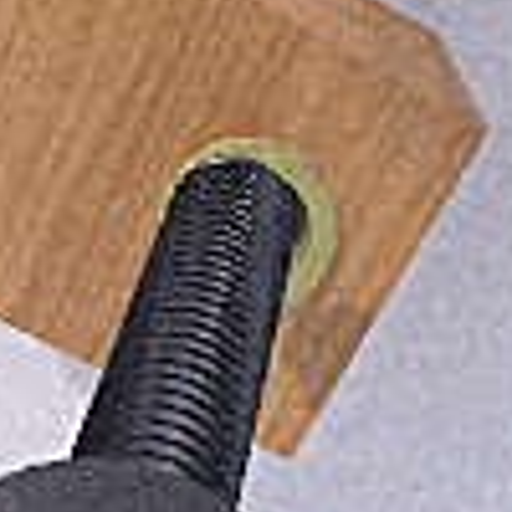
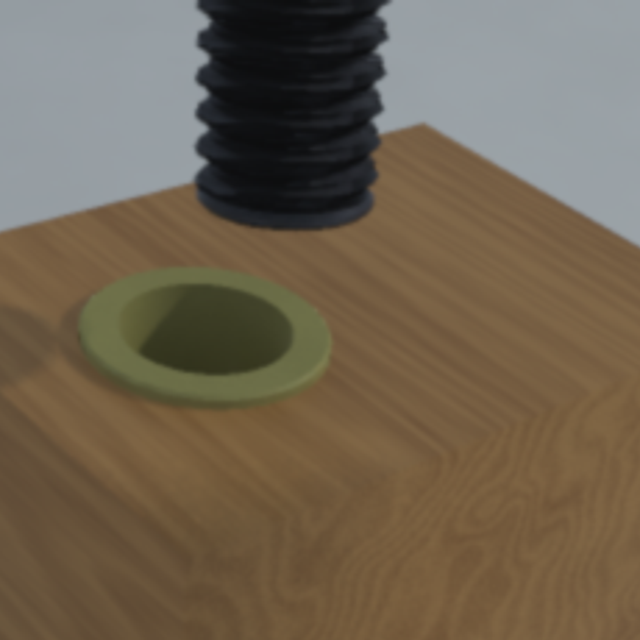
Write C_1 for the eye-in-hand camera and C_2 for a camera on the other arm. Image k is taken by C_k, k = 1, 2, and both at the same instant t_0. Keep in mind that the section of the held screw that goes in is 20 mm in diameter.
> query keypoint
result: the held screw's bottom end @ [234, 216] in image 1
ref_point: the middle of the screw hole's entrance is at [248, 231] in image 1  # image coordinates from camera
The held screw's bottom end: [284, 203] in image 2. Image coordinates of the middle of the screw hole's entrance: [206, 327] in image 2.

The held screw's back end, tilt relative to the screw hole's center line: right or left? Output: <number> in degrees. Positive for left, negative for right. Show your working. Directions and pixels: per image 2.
Leading end at [284, 203]
10 mm back along its center line: [289, 105]
If it were straight, that would be at [294, 110]
The difference has a component of 5.0 px left
At about 9.71 px/mm, that's 5.0 / 9.71 = 0.5 mm
Its back end leans asin(0.5 / 10) = 3° that way, so its leading end points right
So: +3

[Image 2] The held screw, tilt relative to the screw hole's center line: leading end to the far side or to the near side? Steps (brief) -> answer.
Leading end at [284, 203]
10 mm back along its center line: [289, 105]
If it were straight, that would be at [294, 110]
The difference has a component of 5.6 px to the far side
At about 3.97 px/mm, that's 5.6 / 3.97 = 1.4 mm
Its back end leans asin(1.4 / 10) = 8° that way, so its leading end points to the near side
So: near side

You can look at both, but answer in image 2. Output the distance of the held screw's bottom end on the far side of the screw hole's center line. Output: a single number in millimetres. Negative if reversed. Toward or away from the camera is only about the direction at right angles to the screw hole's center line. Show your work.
Image 2: leading end at [284, 203], screw hole at [206, 327]
Image 1: leading end at [234, 216], screw hole at [248, 231]
Let g be the gap along the axis, d the offset away from image 2's camera, and s the offset to the right in image 2
s ≈ 7.6 mm
In image 2 it looks 13.5 mm out along the axis: 0.87 g + 0.5 d - 0.01 s = 13.5
In image 1 it looks -2.1 mm across the axis (right is positive): -0.93 d - 0.37 s = -2.1
Solving: g = 16.0 mm, d = -0.8 mm
So: -0.8
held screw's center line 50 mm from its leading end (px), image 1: [187, 373]
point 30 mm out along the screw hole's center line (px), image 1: [248, 294]
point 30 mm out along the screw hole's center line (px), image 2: [223, 60]
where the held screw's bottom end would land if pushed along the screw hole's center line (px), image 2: [271, 337]
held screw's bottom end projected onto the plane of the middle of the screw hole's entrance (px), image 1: [235, 186]
